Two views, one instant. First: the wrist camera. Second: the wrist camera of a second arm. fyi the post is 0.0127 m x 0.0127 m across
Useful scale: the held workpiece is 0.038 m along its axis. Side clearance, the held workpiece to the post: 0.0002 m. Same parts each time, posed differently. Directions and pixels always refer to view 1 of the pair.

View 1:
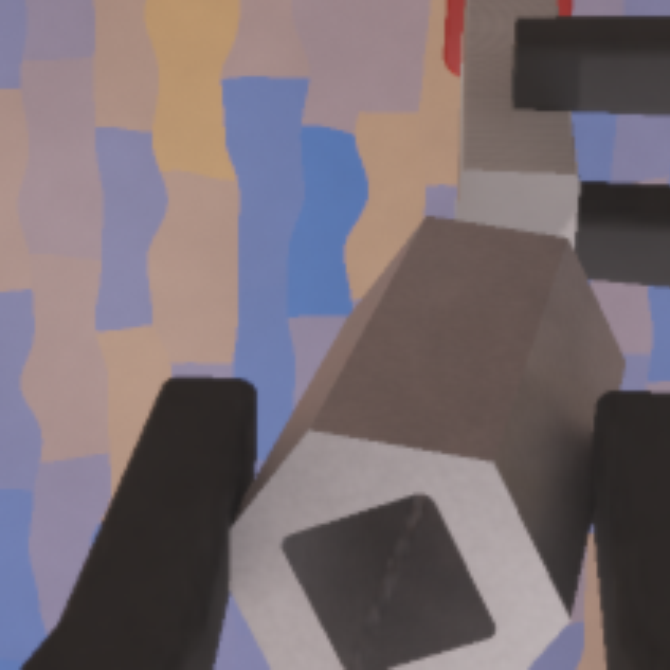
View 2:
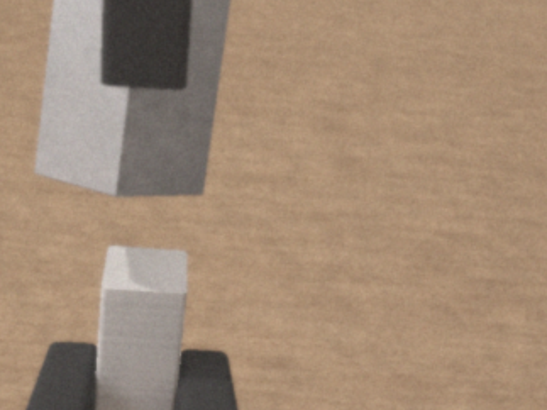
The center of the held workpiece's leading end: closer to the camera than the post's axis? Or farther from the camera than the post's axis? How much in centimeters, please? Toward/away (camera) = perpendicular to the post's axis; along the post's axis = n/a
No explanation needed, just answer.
Farther, 0.44 cm

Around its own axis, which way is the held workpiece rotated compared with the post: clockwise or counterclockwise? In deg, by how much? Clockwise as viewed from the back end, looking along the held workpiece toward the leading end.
Counterclockwise, 29°

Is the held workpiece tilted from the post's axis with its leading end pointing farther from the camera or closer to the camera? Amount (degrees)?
Farther, 4°

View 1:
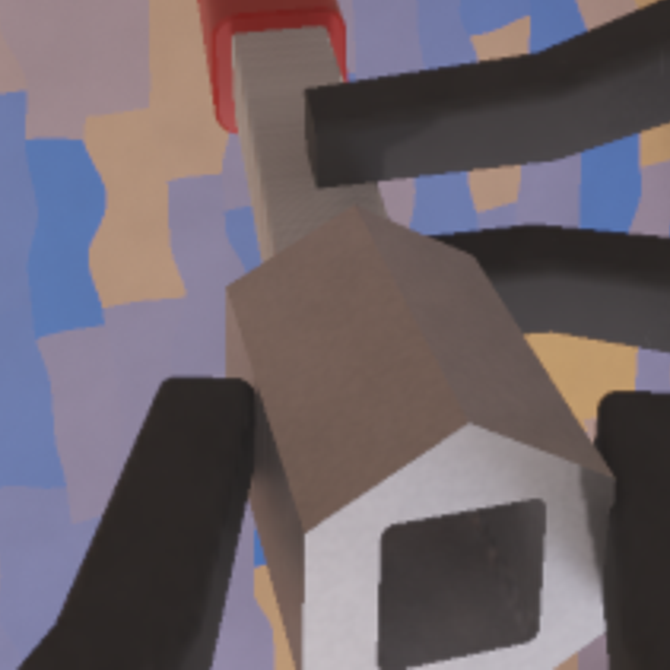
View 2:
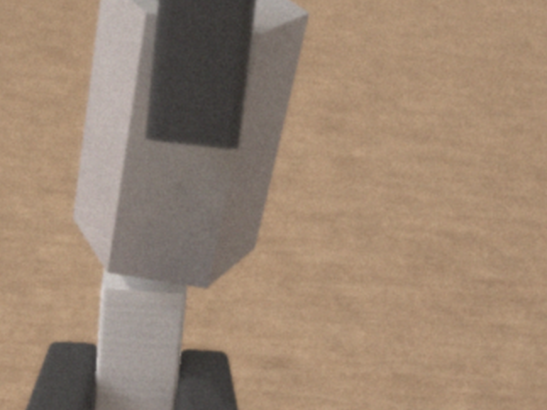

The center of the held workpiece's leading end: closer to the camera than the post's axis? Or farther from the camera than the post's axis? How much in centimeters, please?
Closer, 0.23 cm

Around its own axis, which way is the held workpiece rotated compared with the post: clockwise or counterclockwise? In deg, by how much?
Clockwise, 3°

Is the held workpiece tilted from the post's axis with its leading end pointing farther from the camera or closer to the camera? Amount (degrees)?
Farther, 3°

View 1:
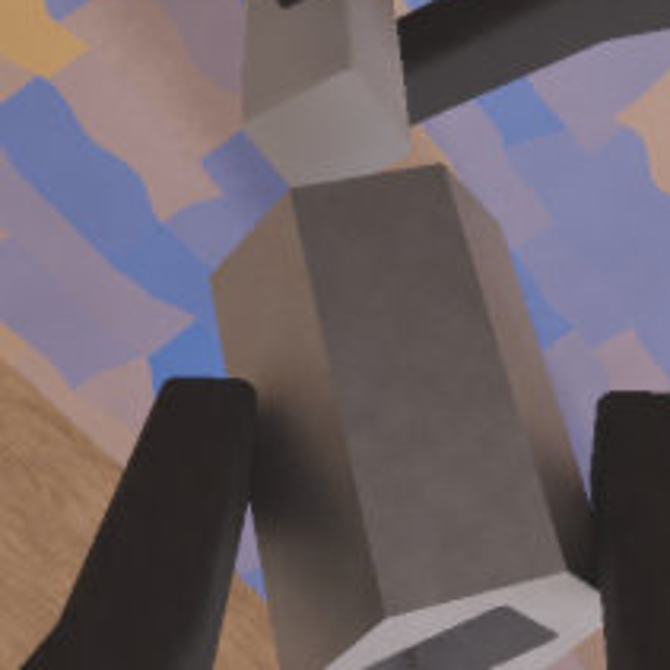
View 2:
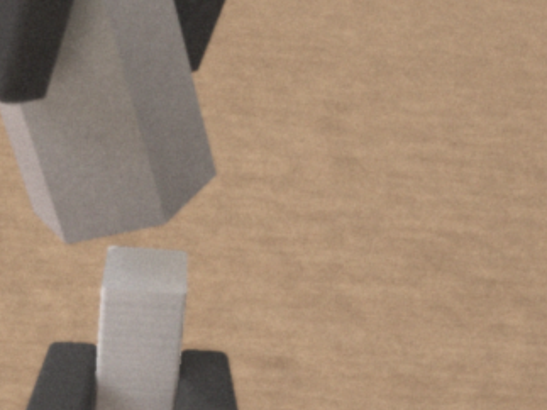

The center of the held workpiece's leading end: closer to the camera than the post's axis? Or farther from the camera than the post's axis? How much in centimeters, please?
Farther, 0.33 cm

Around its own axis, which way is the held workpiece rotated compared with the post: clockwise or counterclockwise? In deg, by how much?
Clockwise, 2°

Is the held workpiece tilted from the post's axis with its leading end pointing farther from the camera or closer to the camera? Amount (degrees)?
Closer, 16°

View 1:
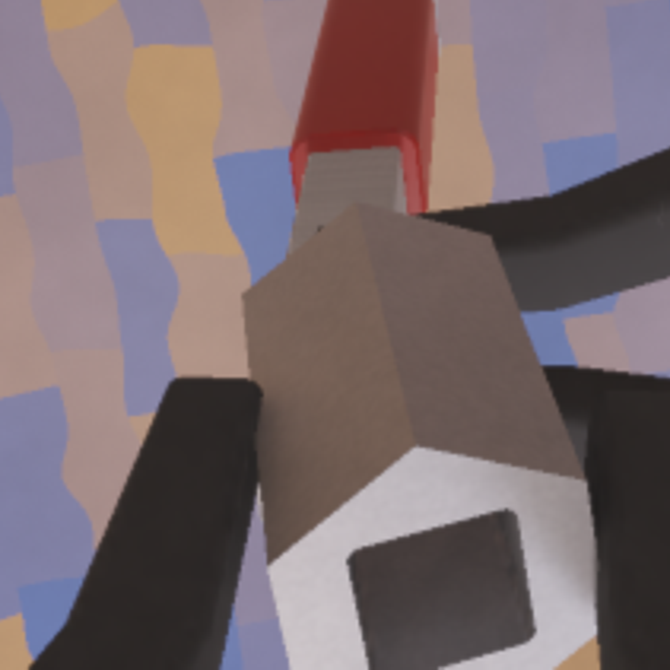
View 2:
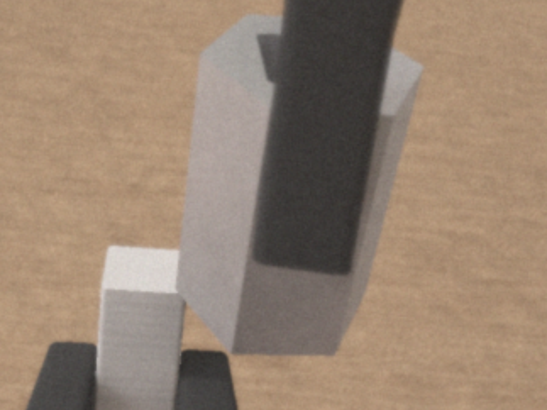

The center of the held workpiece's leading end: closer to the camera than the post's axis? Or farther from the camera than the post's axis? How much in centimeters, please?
Closer, 1.98 cm

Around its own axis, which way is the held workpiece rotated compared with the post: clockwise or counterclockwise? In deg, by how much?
Counterclockwise, 3°

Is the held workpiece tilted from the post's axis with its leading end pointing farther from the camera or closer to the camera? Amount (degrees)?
Farther, 2°
